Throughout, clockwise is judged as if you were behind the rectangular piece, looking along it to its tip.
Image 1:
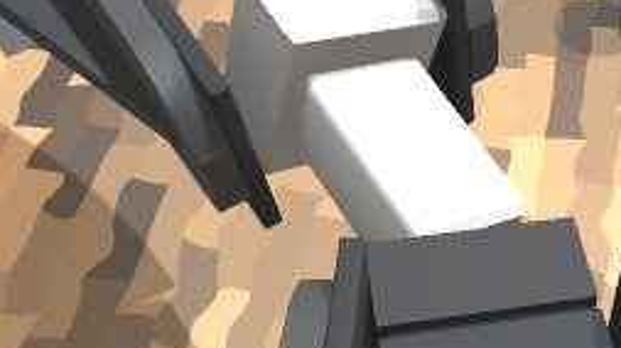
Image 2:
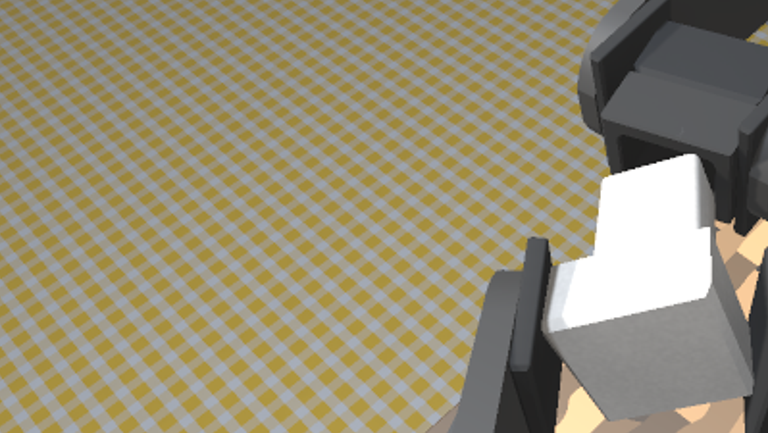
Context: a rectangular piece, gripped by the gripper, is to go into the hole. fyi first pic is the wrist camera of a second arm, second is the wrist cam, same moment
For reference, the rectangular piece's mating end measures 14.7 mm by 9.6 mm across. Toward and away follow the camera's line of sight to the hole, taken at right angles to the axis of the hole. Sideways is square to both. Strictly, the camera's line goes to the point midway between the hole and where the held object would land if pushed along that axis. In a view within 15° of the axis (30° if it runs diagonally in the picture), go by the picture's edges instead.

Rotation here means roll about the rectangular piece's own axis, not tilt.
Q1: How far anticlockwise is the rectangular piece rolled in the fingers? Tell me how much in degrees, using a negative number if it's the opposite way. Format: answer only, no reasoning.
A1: 21
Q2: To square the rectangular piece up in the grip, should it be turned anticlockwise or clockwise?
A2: clockwise
